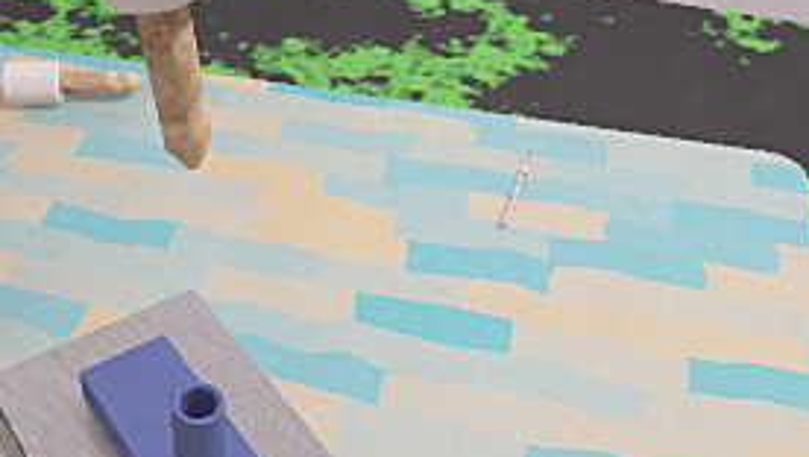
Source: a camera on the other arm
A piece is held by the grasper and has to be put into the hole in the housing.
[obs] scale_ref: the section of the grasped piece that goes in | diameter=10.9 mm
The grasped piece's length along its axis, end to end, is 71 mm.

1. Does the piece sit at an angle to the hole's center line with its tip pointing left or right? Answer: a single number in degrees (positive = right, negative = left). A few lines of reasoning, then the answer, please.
Tip at (193, 166)
30 mm back along its center line: (169, 47)
If it were straight, that would be at (190, 50)
The difference has a component of 20.5 px left
At about 4.86 px/mm, that's 20.5 / 4.86 = 4.2 mm
Its top leans asin(4.2 / 30) = 8° that way, so its tip points right
Final answer: +8
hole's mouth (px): (197, 401)
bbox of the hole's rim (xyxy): [178, 386, 216, 417]
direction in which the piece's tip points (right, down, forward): [0.18, 0.73, 0.65]
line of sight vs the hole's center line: 38 deg
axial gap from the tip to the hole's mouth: 84.6 mm
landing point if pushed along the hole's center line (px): (200, 398)
